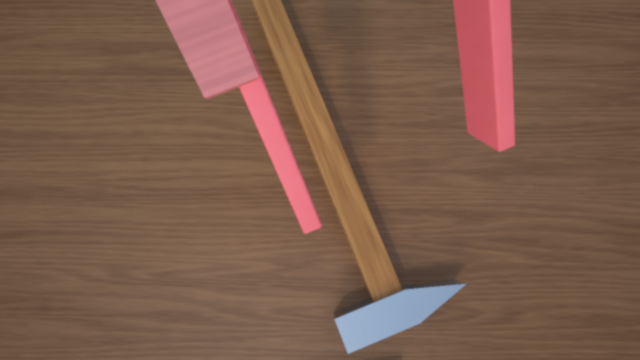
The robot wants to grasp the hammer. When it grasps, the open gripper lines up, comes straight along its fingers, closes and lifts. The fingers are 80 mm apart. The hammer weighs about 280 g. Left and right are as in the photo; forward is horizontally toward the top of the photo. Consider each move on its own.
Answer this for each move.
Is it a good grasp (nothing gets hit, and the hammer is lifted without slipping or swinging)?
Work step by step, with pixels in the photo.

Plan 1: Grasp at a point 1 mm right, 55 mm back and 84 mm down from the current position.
Open fingertips: (319, 308) and (434, 258)
Their height above the table: 14 mm
Way in: clear.
The fingers overlap it by 18 mm from their tips.
Width at the pads: 18 mm
Once gripped, the pads press on it head-on.
Weight: about 280 g
Center of mass: (377, 282)
The pads can hold that.
Answer: Yes.

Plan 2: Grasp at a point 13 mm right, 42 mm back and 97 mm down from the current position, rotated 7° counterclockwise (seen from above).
Open fingertips: (341, 291) and (442, 231)
Their height above the table: 1 mm
Way in: a finger hits the table at (429, 209).
Answer: No.

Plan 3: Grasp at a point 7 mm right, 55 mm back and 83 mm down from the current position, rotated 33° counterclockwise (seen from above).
Open fingertips: (352, 339) and (421, 231)
Their height above the table: 15 mm
Way in: a finger hits the hammer at (339, 332).
Answer: No.
